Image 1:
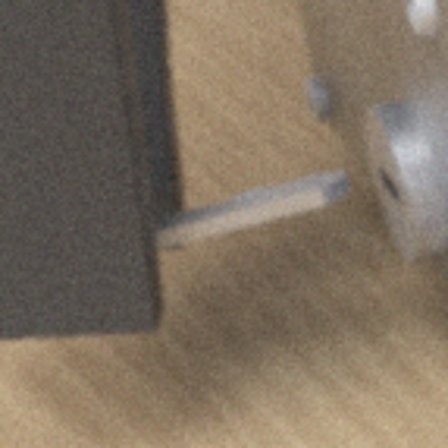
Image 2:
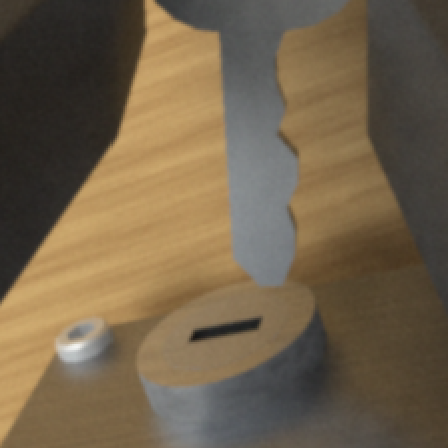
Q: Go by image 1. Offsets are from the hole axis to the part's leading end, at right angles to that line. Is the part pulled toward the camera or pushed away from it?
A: pushed
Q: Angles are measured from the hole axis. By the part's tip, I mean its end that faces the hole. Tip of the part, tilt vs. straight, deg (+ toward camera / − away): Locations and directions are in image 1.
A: 15°
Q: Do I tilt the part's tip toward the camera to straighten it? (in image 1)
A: No.
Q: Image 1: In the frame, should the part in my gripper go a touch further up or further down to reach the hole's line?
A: down
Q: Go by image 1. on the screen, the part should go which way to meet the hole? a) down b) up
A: a
